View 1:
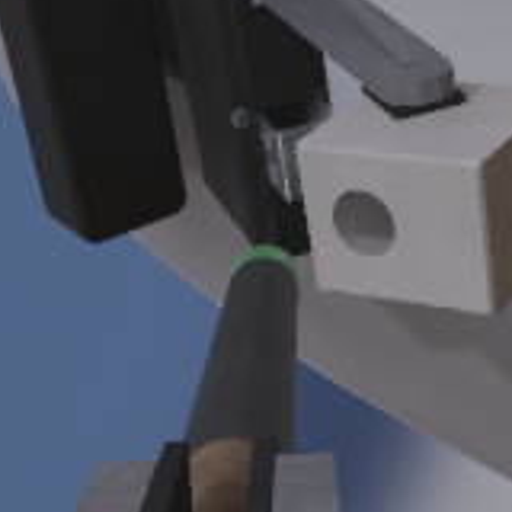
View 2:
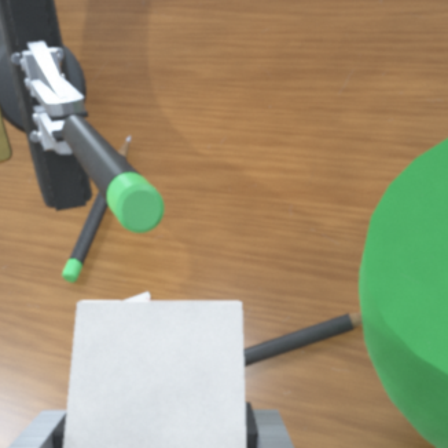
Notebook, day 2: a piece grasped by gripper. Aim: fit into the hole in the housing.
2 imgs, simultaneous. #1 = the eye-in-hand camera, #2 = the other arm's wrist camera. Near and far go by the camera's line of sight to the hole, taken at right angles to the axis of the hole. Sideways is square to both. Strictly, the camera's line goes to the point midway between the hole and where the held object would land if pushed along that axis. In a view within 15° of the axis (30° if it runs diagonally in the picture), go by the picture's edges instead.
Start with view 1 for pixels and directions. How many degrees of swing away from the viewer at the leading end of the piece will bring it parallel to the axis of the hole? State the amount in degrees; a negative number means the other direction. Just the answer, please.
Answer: -38

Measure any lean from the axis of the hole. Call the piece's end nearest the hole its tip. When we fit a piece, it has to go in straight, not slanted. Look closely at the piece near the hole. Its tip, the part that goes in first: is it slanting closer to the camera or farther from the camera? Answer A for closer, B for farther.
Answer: B

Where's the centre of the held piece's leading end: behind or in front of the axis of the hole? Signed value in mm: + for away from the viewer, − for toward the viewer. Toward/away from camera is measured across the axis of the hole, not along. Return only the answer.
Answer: -3.7

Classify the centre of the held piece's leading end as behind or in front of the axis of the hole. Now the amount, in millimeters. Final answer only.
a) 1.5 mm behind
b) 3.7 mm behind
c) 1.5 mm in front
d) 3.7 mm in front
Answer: d

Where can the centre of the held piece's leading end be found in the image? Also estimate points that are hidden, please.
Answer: (266, 277)

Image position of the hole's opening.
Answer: (363, 223)

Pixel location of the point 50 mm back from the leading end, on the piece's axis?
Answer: (255, 344)

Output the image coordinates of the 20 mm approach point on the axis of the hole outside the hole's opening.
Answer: (299, 276)

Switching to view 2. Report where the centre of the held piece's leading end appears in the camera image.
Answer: (141, 210)

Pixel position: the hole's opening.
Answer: (160, 335)

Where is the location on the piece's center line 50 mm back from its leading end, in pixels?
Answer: (103, 163)

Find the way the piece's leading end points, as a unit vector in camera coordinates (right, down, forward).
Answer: [0.31, 0.48, -0.82]

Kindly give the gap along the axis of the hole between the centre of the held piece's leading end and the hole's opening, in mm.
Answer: 29.6 mm

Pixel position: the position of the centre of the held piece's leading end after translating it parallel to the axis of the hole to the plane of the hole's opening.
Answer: (134, 337)

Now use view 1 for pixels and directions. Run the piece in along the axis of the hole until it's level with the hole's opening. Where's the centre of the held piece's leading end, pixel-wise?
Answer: (365, 197)
